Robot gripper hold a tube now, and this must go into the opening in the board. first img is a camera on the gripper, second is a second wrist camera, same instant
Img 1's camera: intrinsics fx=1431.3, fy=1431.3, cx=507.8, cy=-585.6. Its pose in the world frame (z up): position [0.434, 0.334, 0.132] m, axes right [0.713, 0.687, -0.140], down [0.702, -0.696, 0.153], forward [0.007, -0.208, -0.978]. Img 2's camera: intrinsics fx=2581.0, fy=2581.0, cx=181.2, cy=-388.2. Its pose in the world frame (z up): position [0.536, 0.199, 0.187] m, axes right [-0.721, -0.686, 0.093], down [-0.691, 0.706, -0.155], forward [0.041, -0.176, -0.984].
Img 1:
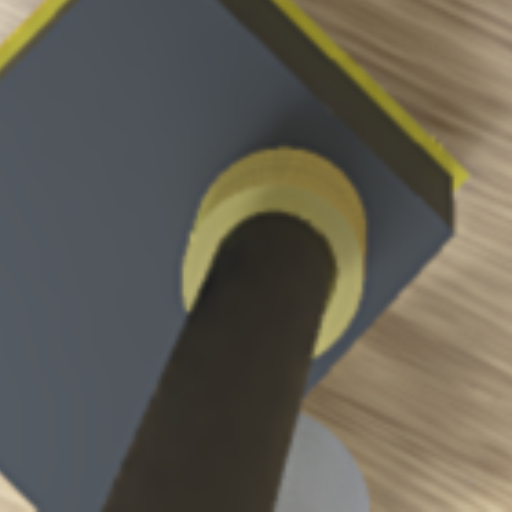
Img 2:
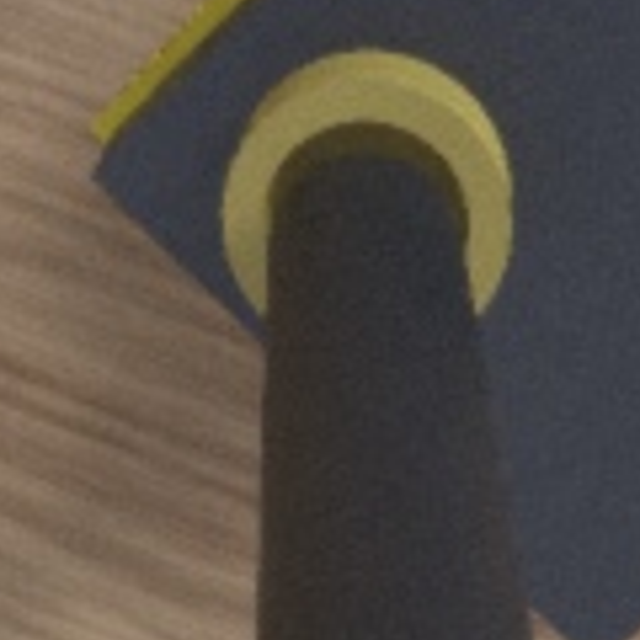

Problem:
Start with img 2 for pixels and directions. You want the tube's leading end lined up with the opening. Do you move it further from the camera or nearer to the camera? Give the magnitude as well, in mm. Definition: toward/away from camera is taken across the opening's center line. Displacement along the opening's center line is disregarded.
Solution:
nearer, 1.4 mm
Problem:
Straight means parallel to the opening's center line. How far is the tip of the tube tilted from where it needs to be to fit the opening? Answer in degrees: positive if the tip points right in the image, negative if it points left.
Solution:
-4°
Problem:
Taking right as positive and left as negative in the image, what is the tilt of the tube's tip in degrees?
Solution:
-4°
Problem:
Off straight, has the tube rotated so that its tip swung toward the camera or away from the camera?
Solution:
Toward the camera
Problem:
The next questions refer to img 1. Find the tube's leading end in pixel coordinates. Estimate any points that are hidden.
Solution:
(271, 274)
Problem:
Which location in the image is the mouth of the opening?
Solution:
(273, 276)
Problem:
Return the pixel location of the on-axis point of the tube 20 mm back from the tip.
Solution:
(245, 350)
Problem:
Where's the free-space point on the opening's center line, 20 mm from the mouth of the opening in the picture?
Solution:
(257, 362)
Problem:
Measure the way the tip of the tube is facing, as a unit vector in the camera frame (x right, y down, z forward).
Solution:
[0.00, 0.12, 0.99]
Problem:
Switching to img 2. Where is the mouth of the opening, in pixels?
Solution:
(365, 222)
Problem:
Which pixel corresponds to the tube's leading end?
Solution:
(365, 246)
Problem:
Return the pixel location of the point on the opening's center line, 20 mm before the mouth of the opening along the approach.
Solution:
(356, 295)
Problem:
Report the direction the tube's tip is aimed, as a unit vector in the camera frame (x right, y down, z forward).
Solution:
[0.04, -0.12, 0.99]
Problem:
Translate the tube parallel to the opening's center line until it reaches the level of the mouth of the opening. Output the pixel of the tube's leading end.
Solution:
(366, 238)
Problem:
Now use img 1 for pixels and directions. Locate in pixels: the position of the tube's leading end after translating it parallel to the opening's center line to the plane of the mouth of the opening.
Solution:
(273, 266)
